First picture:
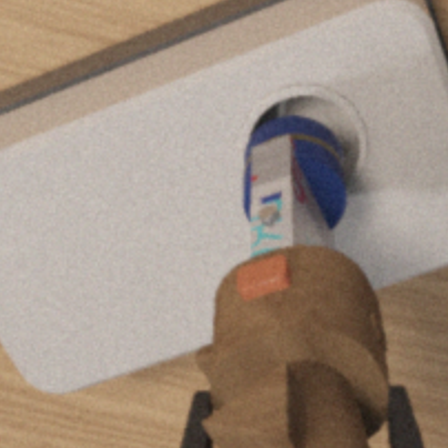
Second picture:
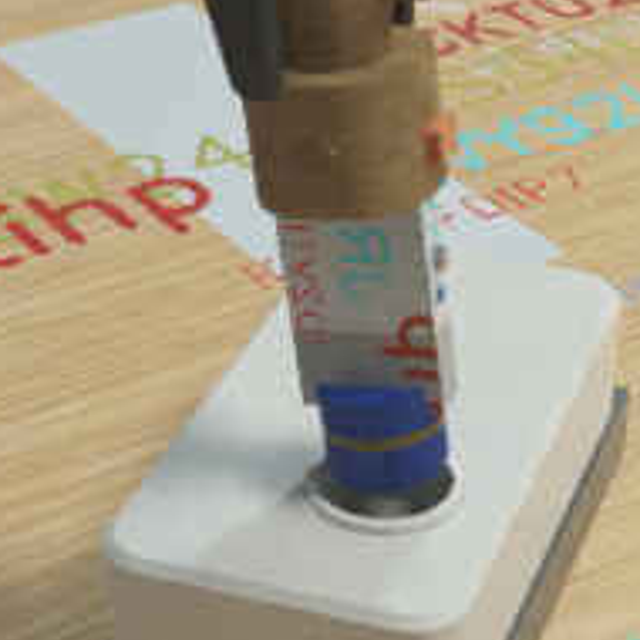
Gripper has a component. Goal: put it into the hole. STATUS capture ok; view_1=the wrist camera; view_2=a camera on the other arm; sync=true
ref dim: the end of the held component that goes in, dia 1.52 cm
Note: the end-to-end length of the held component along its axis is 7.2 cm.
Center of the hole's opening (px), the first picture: [304, 149]
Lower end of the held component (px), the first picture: [293, 156]
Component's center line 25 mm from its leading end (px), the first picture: [296, 257]
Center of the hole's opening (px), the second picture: [384, 478]
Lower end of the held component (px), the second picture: [388, 462]
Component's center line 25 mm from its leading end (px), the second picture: [364, 277]
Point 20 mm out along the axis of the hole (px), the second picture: [386, 339]
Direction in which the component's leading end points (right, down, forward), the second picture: [0.11, 0.85, 0.51]
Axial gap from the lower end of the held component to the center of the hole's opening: 1.3 mm
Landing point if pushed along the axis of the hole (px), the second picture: [388, 470]
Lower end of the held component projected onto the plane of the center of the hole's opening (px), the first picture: [293, 153]
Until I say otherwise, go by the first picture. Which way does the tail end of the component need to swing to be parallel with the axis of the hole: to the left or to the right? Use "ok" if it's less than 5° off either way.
ok
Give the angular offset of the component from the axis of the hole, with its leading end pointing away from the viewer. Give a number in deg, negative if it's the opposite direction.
-9
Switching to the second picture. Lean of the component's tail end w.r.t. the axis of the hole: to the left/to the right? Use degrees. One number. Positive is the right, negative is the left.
-7
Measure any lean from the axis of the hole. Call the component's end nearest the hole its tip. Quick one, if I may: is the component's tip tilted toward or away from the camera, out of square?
Toward
